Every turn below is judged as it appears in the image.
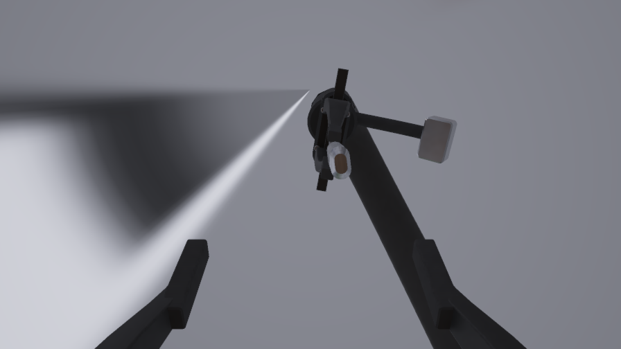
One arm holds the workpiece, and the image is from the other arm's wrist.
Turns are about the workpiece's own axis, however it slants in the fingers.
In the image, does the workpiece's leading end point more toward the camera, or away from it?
toward

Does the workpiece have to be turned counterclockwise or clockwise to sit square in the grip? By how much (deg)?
clockwise, 17.1 degrees
